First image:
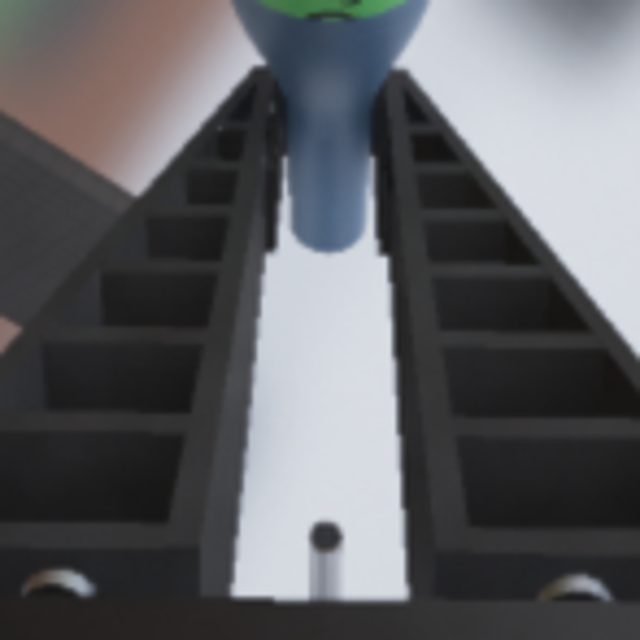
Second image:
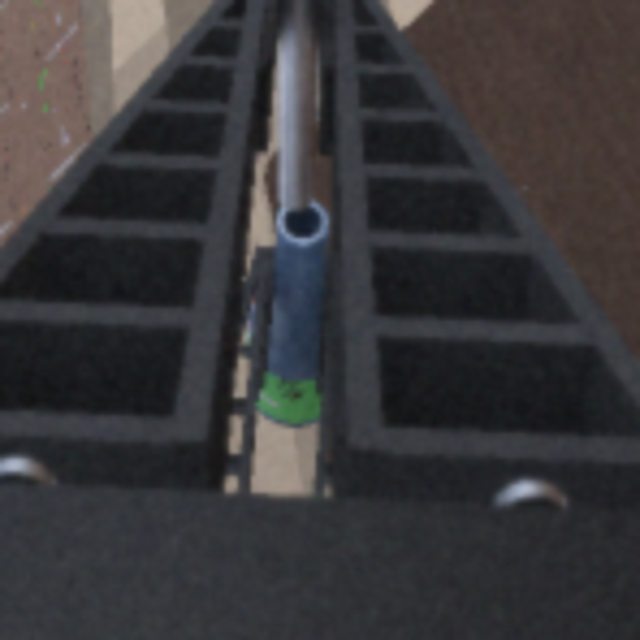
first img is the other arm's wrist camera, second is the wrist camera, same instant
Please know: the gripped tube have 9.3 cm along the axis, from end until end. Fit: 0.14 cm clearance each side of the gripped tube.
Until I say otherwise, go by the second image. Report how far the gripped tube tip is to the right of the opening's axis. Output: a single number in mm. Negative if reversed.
-1.7
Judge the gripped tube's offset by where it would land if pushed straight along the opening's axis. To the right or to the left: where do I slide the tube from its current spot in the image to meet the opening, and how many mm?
To the right, 1.7 mm
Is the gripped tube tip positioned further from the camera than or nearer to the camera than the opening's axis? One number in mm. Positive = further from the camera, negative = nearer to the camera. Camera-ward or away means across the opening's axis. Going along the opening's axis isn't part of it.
-29.7
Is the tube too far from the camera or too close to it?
Too close to the camera, by 29.7 mm.
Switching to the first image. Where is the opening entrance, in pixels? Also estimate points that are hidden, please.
(328, 222)
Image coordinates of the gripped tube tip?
(325, 536)
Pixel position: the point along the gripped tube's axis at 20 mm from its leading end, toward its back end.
(325, 576)
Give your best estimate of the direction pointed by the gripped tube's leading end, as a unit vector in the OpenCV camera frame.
[0.01, -0.68, -0.73]
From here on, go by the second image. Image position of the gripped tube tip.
(295, 194)
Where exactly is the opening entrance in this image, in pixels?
(302, 221)
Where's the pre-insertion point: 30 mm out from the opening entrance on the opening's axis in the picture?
(305, 155)
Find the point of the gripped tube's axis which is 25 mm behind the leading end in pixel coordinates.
(297, 126)
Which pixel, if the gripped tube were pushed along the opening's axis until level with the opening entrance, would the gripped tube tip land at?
(290, 334)
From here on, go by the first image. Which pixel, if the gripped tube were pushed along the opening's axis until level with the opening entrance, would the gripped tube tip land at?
(327, 382)
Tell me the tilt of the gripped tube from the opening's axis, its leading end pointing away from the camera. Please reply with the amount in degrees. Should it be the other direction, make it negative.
2
